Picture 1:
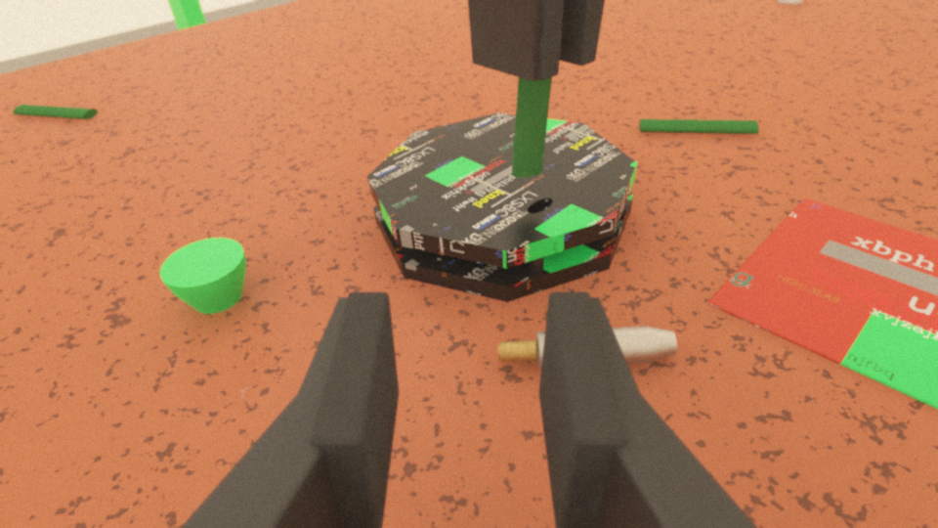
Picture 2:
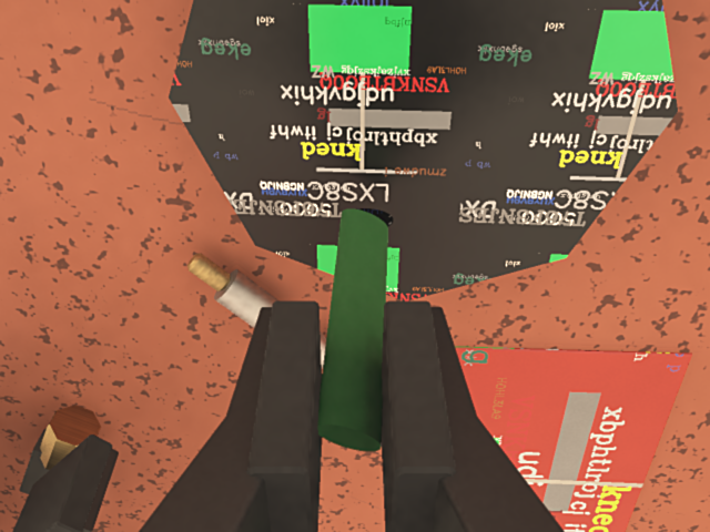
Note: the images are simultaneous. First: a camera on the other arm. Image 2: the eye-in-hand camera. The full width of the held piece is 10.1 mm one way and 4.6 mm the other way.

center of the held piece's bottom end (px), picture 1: [526, 173]
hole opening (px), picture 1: [540, 205]
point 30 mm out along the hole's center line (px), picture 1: [541, 118]
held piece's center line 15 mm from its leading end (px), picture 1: [530, 130]
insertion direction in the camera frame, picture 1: [0.06, 0.78, 0.62]
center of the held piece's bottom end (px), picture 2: [365, 221]
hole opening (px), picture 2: [367, 219]
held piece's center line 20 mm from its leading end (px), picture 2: [359, 292]
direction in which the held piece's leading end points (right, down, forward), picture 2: [0.06, -0.66, 0.75]
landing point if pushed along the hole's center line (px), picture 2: [367, 196]
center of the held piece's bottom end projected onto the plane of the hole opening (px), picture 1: [526, 199]
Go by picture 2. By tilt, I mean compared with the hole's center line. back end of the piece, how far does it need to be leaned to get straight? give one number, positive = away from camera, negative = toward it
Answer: -5°
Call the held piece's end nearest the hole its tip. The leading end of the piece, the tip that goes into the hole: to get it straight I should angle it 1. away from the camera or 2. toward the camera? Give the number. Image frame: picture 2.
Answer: 1
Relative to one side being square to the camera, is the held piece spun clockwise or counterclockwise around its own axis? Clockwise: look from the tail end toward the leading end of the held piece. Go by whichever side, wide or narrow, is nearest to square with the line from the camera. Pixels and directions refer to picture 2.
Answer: clockwise
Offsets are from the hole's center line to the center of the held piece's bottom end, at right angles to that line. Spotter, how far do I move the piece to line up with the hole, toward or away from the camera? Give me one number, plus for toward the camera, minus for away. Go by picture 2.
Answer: -6 mm
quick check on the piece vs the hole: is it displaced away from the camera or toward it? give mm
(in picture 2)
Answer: toward the camera, 6 mm
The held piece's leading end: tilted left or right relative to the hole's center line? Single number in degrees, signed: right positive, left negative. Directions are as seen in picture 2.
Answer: -1
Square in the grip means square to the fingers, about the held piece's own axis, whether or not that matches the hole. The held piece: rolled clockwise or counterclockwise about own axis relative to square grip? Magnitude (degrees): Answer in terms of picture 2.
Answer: 27 degrees clockwise
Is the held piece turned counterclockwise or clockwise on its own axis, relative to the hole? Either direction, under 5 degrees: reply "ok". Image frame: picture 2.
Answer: clockwise
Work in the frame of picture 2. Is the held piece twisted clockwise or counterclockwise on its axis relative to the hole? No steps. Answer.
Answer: clockwise
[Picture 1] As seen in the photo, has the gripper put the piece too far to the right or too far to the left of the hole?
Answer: It has put it too far to the left.
